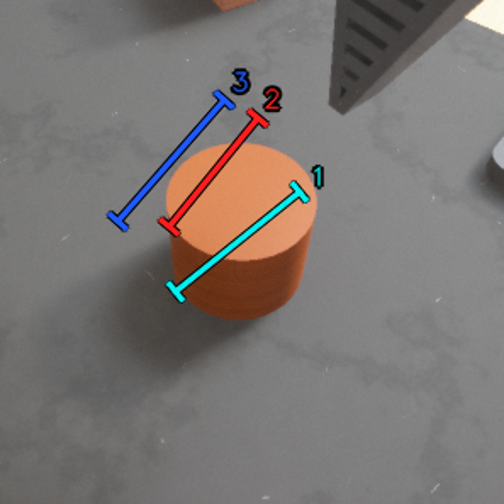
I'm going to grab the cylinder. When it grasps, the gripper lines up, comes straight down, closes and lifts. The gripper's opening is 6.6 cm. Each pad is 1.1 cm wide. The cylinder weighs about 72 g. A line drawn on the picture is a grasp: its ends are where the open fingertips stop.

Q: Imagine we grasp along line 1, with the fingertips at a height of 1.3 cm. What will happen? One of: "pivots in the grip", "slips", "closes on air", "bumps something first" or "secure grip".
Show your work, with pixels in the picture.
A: Open fingertips: (175, 291) and (299, 192)
Way in: clear.
The fingers overlap it by 2.7 cm from their tips.
Width at the pads: 5.0 cm
Once gripped, the pads press on it head-on.
Weight: about 72 g
Center of mass: (239, 232), 0.1 cm horizontally from the middle of where it's gripped
The pads can hold that.
Answer: secure grip
